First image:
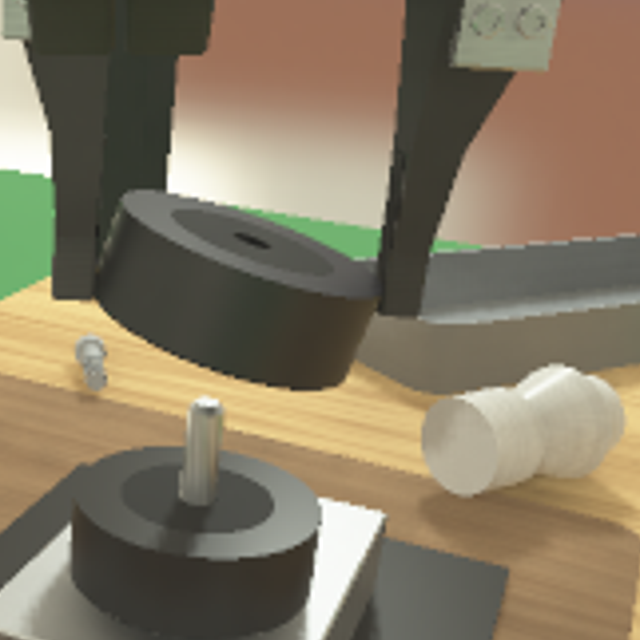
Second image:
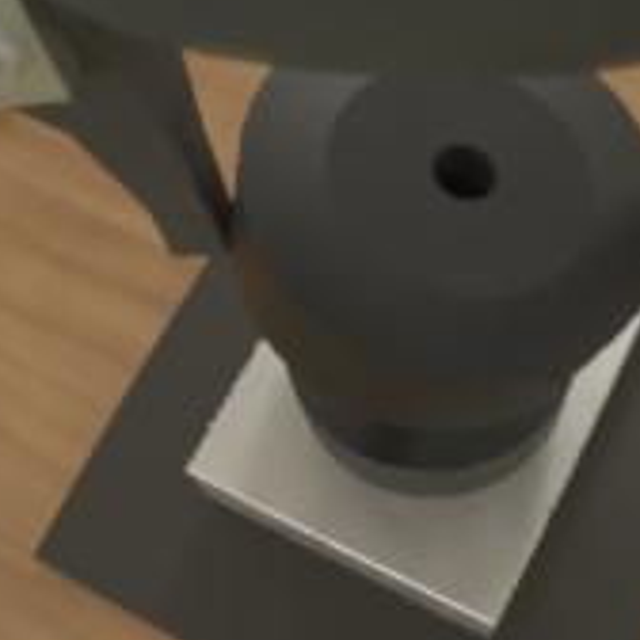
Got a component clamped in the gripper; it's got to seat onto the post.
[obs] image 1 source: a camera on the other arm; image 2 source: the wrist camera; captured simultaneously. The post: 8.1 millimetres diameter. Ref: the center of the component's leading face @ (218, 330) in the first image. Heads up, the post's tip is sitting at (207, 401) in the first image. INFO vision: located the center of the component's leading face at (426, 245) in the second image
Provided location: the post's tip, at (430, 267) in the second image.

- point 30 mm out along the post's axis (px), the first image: (221, 269)
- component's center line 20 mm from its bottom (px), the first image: (252, 242)
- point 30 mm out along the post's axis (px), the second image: (428, 166)
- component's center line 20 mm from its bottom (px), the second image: (464, 172)
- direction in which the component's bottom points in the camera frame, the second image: [-0.23, 0.20, 0.95]
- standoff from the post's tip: 18 mm
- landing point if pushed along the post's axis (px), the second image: (428, 300)
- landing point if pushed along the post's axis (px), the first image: (209, 412)
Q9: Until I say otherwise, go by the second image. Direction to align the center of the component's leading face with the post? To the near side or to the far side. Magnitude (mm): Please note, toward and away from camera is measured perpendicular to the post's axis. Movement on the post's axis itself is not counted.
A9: far side, 6 mm
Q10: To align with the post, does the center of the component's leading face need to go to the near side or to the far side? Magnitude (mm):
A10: far side, 6 mm
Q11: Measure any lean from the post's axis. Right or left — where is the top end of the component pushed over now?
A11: It is pushed over to the right.
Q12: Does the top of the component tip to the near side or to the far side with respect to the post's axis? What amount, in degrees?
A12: near side, 1°
